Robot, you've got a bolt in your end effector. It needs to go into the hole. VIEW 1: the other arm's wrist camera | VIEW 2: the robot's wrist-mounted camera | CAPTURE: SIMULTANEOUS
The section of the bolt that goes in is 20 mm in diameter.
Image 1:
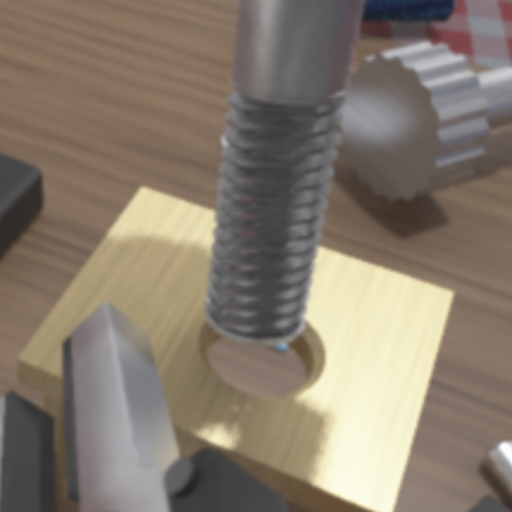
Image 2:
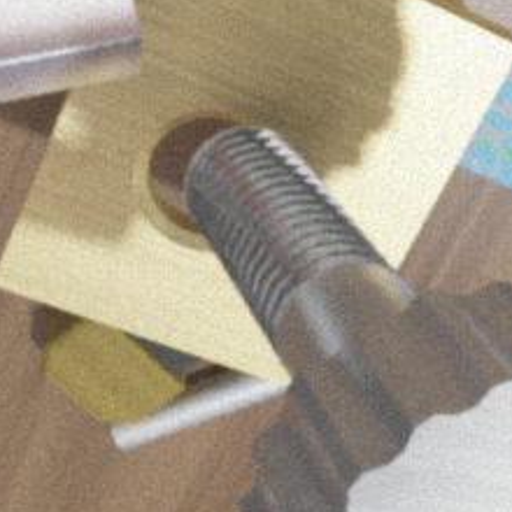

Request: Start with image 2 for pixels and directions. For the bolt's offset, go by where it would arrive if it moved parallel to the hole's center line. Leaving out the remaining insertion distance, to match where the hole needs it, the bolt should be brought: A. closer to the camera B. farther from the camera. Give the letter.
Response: B

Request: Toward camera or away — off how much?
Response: 1.8 mm toward the camera.

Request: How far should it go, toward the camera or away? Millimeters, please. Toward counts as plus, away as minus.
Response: -1.8 mm

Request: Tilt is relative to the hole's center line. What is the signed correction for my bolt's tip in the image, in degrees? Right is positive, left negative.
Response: 16°

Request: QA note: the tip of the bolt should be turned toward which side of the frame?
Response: Right

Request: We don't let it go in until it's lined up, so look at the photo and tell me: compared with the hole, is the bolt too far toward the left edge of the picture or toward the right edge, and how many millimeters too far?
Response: Toward the right edge, 4.5 mm

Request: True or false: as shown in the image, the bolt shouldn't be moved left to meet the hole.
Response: False
